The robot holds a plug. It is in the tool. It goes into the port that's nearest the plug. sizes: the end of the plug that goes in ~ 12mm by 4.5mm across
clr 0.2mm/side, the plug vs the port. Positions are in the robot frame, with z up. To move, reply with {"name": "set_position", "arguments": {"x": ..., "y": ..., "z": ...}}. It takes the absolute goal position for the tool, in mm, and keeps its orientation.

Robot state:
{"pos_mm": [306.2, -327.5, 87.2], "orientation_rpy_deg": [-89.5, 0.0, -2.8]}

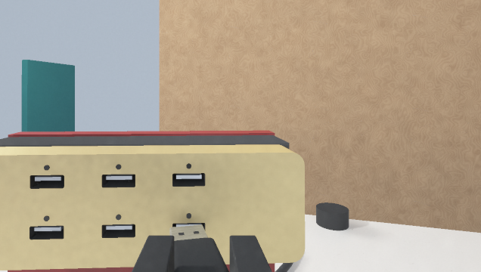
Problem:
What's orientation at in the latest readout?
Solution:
[-89.5, 0.0, -2.8]
